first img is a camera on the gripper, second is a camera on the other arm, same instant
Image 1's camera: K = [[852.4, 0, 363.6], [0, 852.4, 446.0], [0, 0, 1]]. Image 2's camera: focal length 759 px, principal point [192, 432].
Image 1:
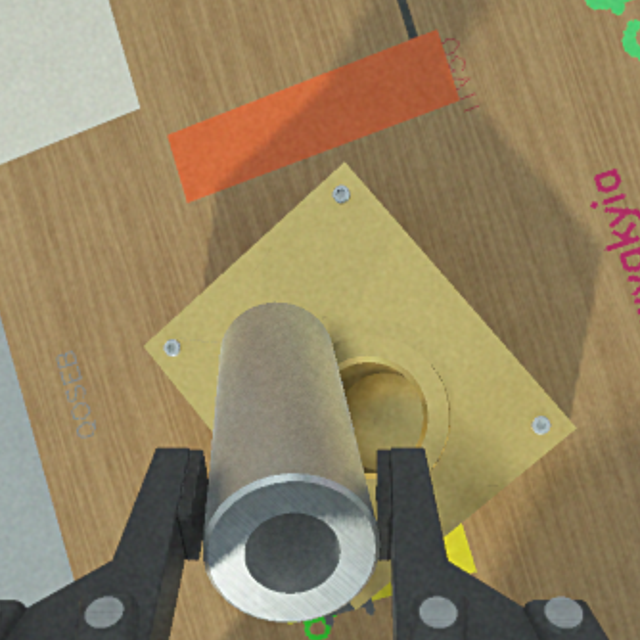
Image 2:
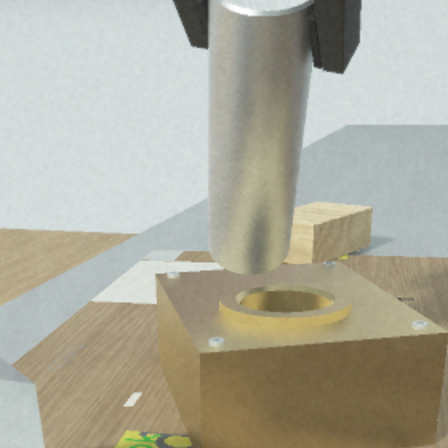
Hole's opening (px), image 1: [366, 417]
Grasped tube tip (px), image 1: [277, 356]
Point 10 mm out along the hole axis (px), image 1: [358, 415]
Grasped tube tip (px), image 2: [248, 244]
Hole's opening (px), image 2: [285, 298]
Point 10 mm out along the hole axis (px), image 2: [286, 263]
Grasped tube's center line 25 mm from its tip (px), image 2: [253, 177]
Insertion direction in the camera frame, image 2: [0.02, 0.90, 0.43]
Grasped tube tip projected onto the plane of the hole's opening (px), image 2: [248, 280]
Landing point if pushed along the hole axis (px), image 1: [290, 362]

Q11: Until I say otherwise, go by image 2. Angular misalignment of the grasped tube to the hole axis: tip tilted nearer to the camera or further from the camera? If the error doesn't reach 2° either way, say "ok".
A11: Further

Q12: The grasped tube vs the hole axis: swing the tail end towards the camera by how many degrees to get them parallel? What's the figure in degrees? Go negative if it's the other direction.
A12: -32

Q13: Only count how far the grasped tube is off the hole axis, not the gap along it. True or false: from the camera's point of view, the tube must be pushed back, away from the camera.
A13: False

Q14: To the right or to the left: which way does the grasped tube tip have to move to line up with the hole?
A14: Right

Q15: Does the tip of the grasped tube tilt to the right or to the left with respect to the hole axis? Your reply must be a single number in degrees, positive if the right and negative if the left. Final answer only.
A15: -3

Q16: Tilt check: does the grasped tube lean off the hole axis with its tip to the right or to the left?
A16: Left

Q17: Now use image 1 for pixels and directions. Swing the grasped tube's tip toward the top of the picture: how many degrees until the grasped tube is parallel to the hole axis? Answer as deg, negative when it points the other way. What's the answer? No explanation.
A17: -27
